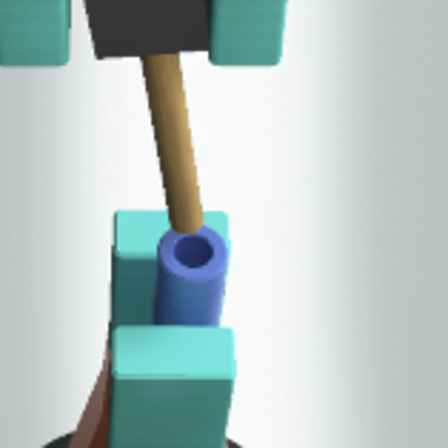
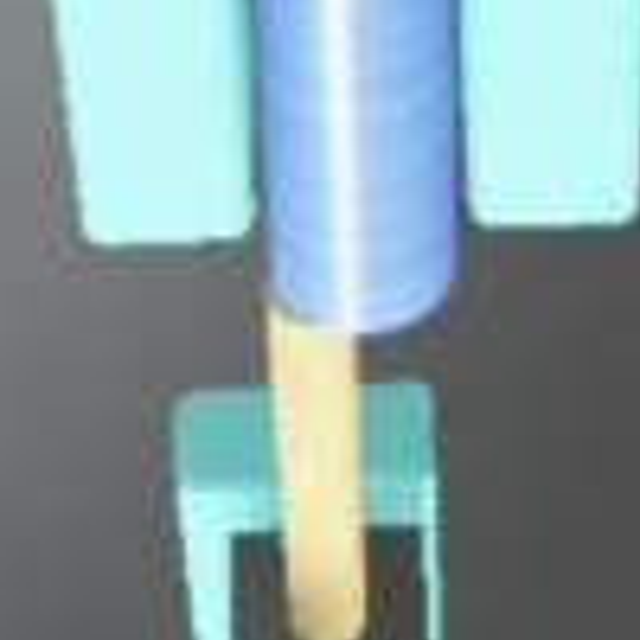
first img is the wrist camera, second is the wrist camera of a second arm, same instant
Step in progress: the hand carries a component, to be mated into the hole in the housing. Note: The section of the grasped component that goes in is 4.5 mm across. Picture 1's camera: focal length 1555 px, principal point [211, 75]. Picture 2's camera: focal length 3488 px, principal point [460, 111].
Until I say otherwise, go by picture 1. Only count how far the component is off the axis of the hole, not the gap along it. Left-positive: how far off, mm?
1.2 mm
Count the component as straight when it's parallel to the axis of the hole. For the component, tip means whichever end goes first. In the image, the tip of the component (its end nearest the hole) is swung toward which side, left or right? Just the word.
right
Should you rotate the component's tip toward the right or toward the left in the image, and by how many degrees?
Toward the left, 9°
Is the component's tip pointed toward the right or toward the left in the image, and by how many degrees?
Toward the right, 9°
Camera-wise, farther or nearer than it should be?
Farther
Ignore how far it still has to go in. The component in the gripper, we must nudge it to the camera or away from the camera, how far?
To the camera, 2.8 mm.
